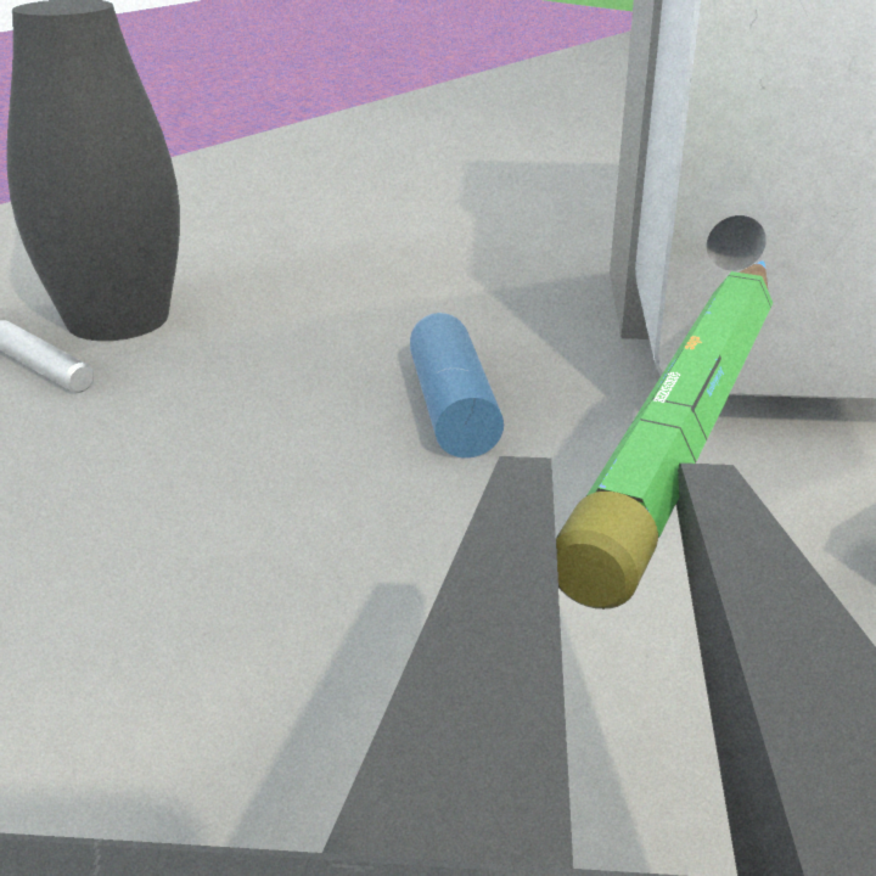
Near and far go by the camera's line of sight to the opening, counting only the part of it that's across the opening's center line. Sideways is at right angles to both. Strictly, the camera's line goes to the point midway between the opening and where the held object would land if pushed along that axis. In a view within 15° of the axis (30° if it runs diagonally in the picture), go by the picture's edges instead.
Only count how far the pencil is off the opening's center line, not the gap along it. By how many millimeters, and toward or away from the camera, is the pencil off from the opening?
1.6 mm away from the camera.

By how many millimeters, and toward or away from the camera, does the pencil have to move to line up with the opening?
1.6 mm toward the camera.

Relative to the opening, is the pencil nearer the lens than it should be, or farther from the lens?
Farther

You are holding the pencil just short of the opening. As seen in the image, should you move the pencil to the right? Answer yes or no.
No

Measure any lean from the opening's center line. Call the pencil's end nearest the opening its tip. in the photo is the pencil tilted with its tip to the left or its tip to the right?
right

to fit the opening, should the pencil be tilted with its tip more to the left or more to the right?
left

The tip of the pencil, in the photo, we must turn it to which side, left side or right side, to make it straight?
left

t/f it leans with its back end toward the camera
true

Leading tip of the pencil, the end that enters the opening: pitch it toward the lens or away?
Toward the lens
